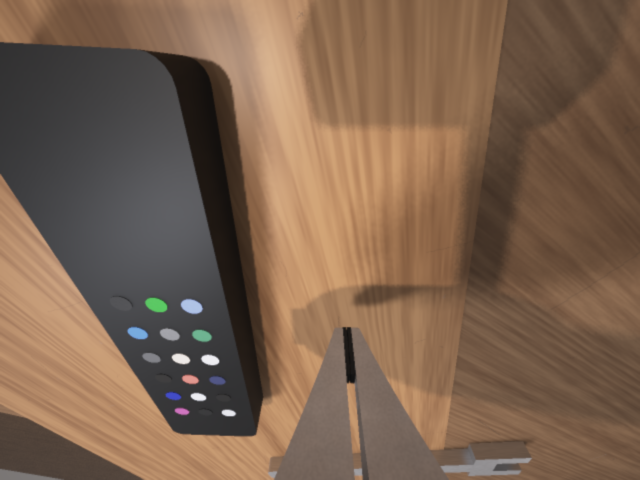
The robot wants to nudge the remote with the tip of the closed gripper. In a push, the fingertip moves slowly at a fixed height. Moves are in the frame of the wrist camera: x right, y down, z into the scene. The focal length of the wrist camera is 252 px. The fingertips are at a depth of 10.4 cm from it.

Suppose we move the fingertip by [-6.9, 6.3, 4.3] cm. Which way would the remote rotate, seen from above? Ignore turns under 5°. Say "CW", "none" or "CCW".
CW
